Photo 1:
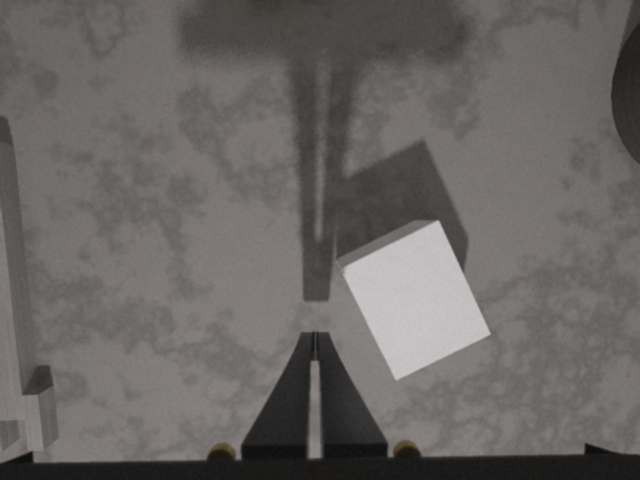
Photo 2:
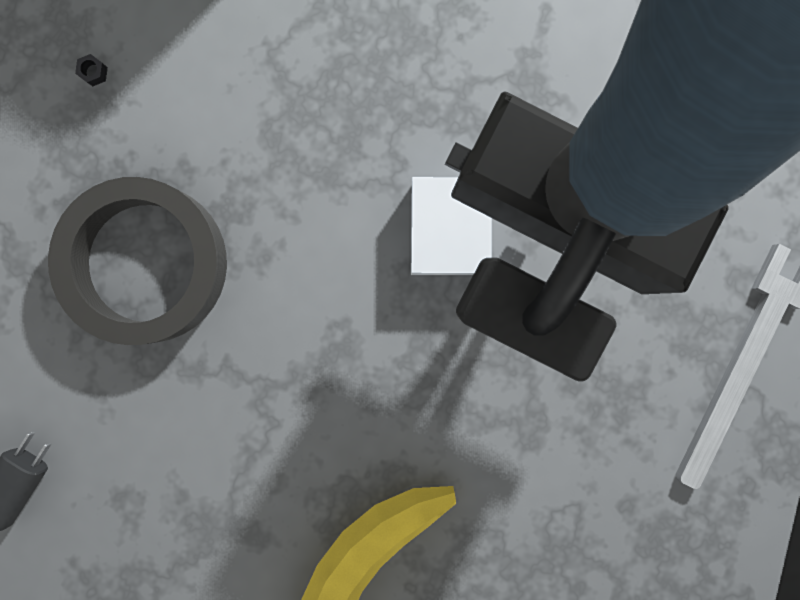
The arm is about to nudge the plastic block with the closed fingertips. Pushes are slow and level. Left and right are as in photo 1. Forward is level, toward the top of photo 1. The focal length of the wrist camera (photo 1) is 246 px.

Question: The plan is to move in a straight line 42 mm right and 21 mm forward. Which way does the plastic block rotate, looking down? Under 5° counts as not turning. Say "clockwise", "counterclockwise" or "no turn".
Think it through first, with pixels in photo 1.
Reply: The push goes from [315, 336] to [397, 296].
In photo 1, it goes mostly right.
The center of mass is at [405, 293].
The push's line passes through the center of mass.
Pushing right, through the center of mass, slides it with almost no turn.
Answer: no turn
